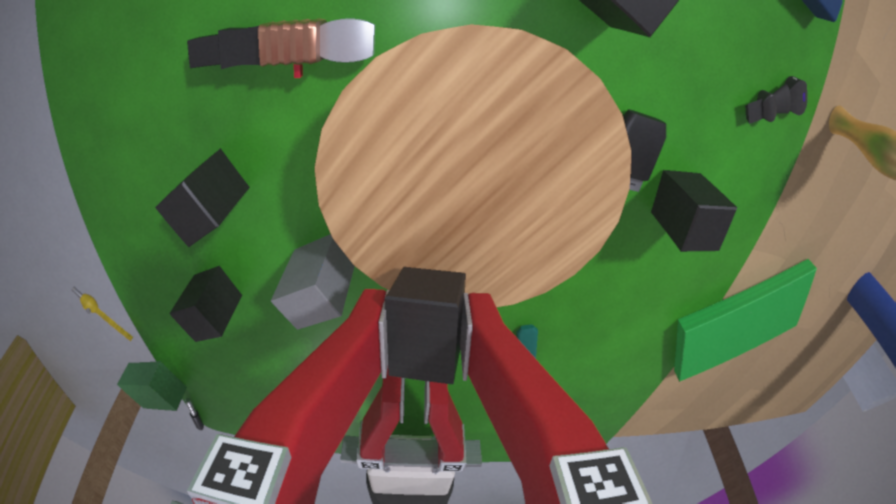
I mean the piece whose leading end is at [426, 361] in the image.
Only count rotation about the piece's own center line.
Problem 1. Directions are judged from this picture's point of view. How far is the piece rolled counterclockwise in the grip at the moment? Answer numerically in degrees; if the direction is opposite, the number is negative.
-9.6

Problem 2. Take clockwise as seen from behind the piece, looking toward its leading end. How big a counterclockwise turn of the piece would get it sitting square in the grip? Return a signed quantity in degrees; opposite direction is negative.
9.6
